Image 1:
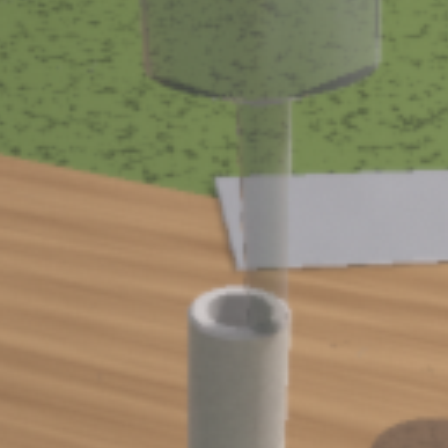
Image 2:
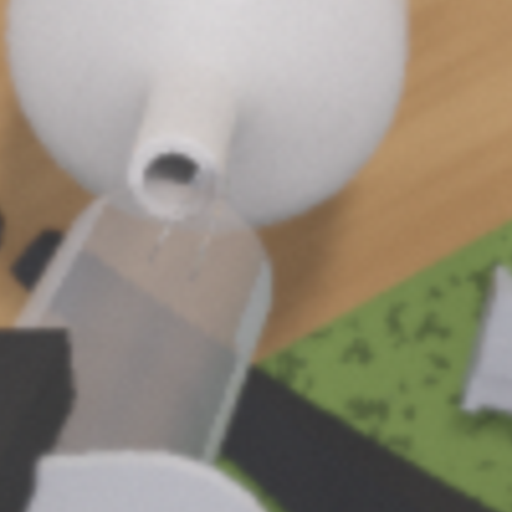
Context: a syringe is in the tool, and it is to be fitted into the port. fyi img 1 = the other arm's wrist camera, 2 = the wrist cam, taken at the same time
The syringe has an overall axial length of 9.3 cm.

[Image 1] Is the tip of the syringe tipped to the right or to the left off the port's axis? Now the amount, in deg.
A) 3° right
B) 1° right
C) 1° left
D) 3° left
A
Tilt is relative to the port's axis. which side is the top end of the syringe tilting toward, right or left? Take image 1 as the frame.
left
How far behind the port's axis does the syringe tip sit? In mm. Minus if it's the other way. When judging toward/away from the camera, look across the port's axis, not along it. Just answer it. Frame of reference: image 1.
-3.0
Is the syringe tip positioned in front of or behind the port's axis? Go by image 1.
in front
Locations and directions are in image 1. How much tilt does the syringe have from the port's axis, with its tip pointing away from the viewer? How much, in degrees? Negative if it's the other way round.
-4
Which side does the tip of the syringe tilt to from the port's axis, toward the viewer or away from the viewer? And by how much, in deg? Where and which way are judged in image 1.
4° toward
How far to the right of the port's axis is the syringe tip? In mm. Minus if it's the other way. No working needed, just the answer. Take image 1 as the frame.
2.6
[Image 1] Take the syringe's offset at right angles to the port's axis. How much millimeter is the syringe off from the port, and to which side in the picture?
2.6 mm to the right
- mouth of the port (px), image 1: [239, 310]
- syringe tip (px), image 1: [267, 324]
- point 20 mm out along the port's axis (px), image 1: [245, 102]
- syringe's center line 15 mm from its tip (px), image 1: [263, 165]
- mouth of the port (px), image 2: [173, 180]
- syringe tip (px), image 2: [213, 180]
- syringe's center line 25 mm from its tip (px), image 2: [164, 283]
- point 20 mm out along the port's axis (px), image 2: [152, 262]
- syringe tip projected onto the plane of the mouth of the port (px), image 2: [213, 178]
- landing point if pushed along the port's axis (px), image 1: [267, 328]
